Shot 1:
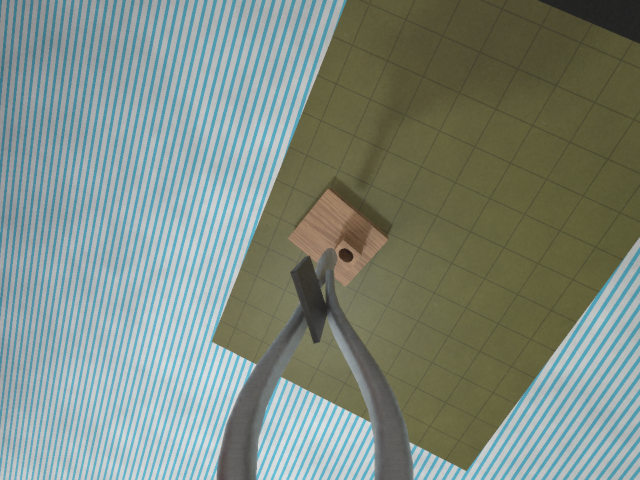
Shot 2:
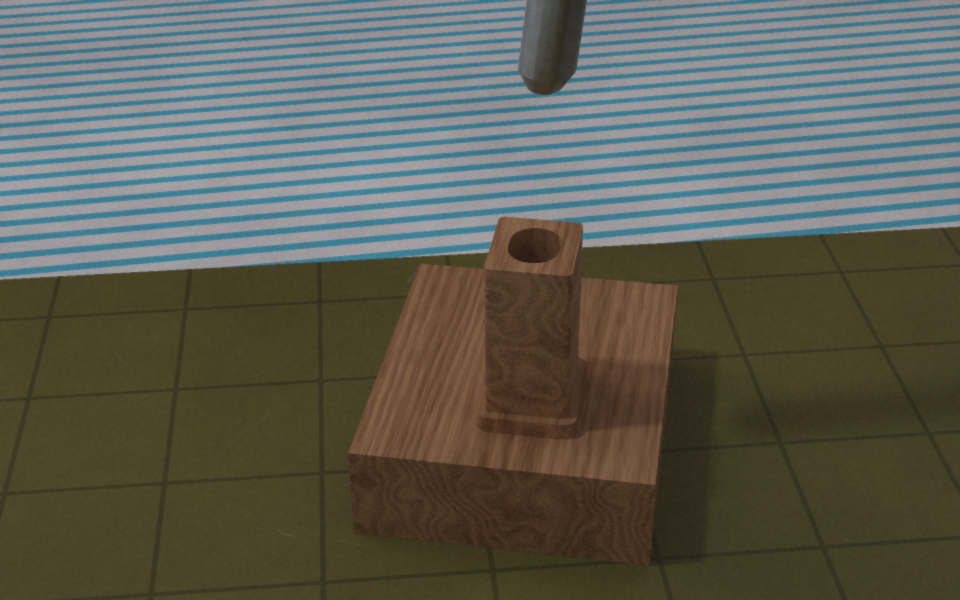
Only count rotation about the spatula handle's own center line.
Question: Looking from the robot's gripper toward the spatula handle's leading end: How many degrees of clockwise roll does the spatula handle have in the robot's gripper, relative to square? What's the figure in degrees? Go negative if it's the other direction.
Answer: -18

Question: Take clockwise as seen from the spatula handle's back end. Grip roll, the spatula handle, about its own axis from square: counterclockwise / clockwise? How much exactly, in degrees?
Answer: 18° counterclockwise

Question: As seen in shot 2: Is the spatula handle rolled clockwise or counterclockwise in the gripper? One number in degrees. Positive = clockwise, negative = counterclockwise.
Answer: -18
